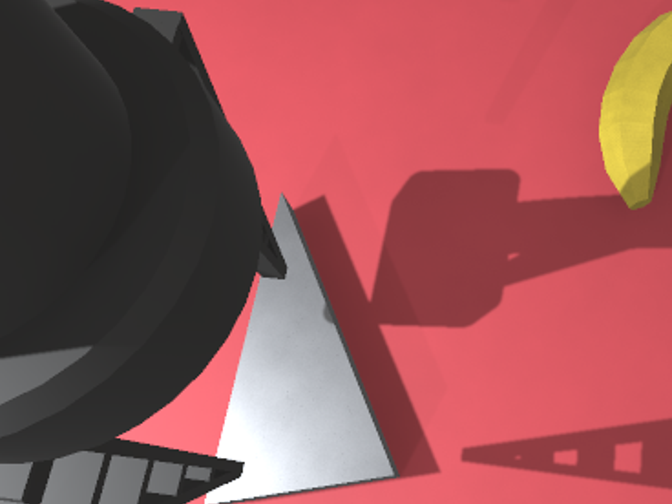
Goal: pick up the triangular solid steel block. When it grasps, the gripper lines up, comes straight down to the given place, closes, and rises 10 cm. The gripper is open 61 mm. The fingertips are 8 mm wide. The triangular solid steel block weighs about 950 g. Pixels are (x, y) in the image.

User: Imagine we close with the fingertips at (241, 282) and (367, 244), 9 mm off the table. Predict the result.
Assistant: It swings in the fingers, since they grip too far from its center of mass.
